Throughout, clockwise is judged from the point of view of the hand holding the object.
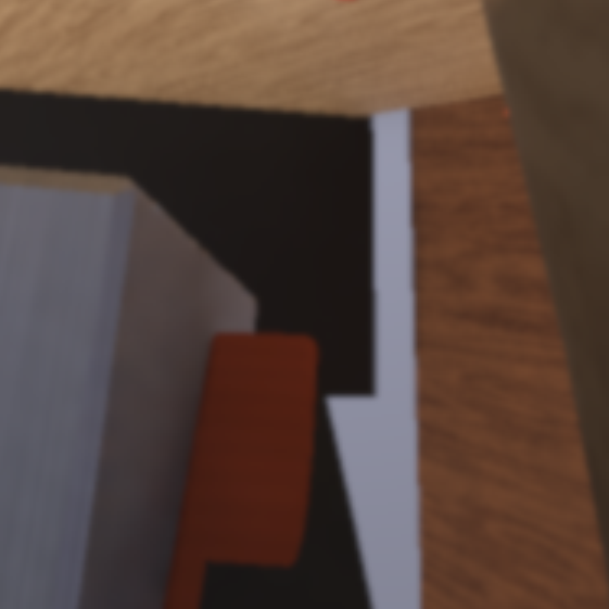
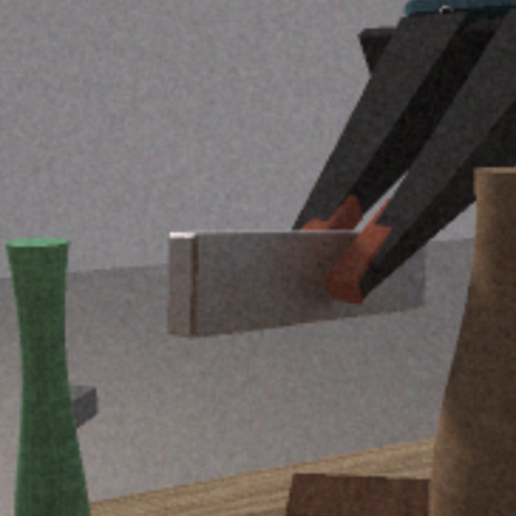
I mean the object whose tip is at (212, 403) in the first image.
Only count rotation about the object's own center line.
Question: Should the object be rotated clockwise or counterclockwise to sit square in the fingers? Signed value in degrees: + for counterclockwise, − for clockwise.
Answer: +2.4
